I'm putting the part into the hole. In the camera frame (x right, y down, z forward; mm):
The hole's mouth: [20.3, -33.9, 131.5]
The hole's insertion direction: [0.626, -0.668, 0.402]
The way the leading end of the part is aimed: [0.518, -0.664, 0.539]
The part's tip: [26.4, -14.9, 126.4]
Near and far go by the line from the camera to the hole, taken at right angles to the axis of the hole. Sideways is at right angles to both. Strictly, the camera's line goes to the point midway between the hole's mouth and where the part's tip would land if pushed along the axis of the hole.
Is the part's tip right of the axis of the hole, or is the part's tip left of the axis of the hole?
Right
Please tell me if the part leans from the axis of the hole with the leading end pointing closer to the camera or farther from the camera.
Farther
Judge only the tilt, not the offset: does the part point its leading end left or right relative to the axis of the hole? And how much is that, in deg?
4° left
